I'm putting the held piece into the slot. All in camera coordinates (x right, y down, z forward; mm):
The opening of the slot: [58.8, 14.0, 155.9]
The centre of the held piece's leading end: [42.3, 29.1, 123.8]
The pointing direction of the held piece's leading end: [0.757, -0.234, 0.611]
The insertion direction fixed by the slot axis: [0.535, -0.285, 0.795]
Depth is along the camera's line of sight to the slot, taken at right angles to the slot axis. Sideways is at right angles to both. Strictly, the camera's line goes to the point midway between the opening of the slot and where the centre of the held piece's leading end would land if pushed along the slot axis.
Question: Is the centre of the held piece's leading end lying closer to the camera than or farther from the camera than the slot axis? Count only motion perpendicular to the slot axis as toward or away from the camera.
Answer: Farther
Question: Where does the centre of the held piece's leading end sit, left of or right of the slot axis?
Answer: Right
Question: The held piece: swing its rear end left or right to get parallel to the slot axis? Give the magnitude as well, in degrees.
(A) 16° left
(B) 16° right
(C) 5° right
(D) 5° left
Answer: B
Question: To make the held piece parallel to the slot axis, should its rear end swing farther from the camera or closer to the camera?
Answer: Closer
